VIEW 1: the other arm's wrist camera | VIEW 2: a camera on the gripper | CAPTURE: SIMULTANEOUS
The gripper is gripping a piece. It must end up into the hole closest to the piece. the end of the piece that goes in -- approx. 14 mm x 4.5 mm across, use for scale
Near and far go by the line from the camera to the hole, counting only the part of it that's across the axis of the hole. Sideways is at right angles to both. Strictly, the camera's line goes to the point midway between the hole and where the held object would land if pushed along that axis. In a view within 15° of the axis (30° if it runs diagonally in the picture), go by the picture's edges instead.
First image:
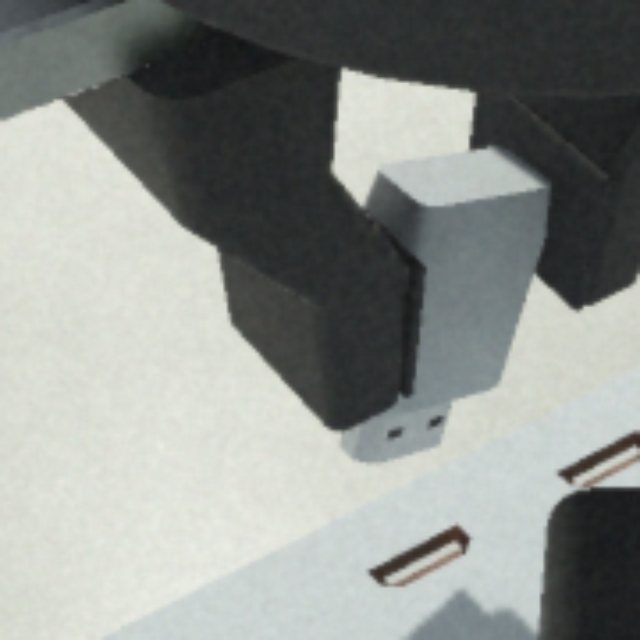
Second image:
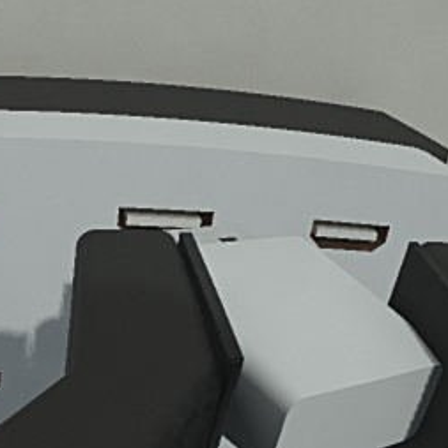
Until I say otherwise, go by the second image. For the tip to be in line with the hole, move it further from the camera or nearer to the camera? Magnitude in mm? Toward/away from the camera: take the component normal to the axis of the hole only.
Further, 4 mm
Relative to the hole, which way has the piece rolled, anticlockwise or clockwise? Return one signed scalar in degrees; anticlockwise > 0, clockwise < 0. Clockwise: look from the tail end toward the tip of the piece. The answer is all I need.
2
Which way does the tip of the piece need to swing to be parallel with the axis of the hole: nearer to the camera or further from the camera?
Further
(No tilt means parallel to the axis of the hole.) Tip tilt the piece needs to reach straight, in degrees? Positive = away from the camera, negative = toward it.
+8°
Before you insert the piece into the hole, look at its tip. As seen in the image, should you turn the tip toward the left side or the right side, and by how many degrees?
The right side, 12 degrees
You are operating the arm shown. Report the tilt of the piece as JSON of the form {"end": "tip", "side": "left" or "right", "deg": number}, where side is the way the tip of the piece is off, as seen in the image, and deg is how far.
{"end": "tip", "side": "left", "deg": 12}
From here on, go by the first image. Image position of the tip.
[396, 446]
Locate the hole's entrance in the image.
[423, 558]
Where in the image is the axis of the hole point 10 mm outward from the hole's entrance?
[425, 503]
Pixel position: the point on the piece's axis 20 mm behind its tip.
[434, 298]
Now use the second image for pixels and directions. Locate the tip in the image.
[187, 244]
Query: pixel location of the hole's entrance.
[165, 224]
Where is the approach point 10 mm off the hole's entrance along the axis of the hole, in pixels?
[179, 253]
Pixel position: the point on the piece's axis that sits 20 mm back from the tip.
[276, 332]
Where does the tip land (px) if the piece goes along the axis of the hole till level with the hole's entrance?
[160, 195]
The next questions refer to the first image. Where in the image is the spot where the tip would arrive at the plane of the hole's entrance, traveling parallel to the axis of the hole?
[395, 541]
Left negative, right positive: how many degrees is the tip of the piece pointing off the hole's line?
-12°
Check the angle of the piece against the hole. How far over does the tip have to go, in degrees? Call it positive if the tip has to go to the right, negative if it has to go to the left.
+12°
